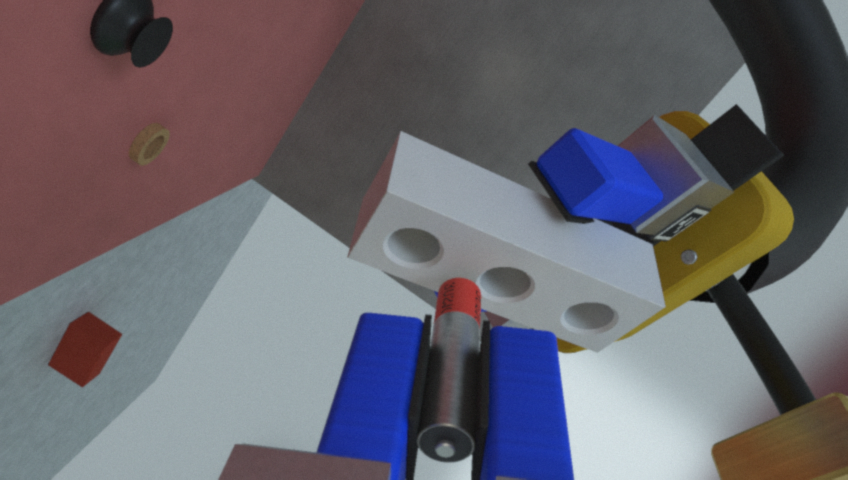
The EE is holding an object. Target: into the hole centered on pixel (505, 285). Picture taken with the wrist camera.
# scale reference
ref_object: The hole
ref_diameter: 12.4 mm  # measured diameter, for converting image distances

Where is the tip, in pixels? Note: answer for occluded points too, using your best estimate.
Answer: (459, 294)
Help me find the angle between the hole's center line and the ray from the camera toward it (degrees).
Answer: 51.9
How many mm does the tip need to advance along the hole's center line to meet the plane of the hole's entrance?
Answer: 3.4 mm
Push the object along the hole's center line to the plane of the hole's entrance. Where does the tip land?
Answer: (460, 283)
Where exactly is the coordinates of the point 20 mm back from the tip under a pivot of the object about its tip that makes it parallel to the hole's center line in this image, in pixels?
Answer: (453, 367)
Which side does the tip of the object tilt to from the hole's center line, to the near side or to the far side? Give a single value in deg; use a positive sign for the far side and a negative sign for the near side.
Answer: 15.4
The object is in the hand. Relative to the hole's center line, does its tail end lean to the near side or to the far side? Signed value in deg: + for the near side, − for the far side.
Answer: 15.4
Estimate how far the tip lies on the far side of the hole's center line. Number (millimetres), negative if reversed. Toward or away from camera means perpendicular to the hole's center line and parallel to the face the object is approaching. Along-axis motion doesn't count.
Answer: 0.1
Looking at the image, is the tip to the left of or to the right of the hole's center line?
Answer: left
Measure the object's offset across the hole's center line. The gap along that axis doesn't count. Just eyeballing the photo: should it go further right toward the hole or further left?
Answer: It should go further right.
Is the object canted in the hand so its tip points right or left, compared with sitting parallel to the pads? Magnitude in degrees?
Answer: 0.0°
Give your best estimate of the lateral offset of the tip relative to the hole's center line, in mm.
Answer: 10.9
